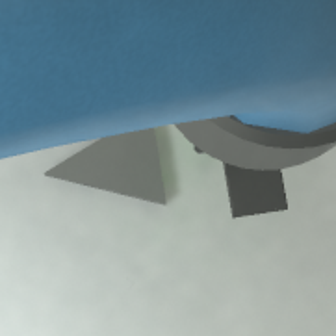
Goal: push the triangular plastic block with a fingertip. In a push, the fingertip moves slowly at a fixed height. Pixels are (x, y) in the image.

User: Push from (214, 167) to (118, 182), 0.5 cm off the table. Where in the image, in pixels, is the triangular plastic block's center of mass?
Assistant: (120, 162)

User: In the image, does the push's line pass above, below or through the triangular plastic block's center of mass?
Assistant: Below it

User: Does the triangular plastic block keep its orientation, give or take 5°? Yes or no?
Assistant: No
